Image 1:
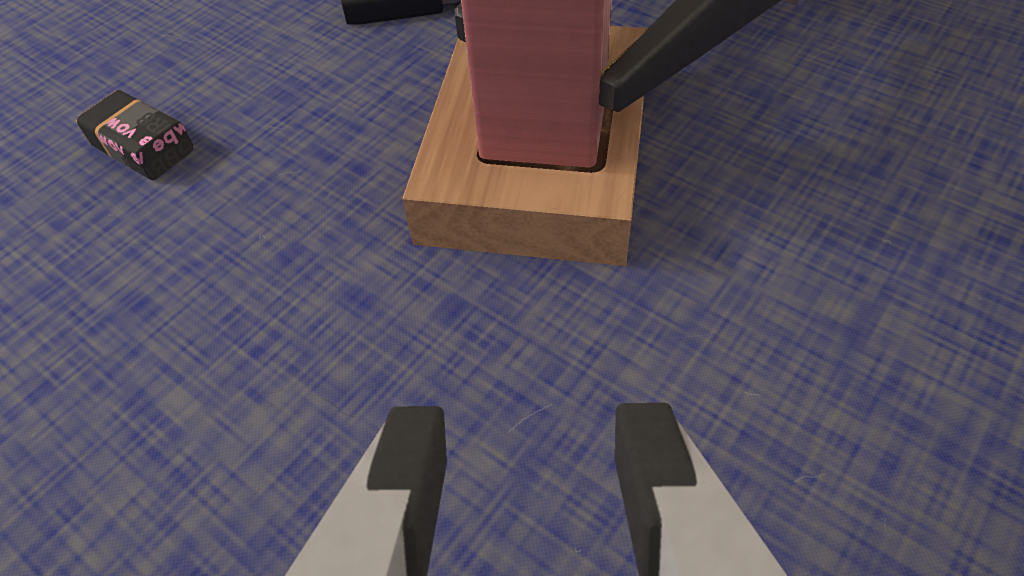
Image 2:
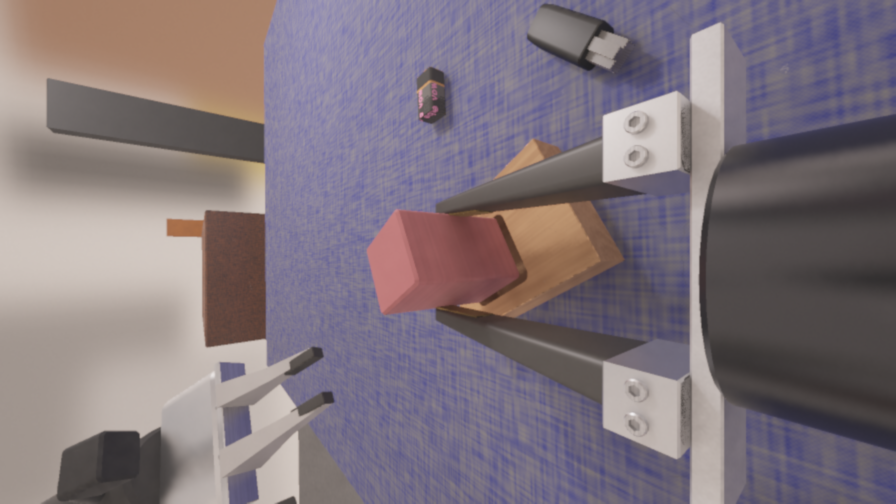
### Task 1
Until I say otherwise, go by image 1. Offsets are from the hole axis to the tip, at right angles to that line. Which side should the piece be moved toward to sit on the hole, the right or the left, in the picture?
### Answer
right
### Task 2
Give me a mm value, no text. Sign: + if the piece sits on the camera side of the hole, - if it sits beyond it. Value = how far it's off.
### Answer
1
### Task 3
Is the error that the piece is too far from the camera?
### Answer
No
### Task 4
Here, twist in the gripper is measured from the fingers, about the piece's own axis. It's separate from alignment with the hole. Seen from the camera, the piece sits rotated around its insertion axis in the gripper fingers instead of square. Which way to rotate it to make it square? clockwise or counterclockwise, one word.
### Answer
clockwise
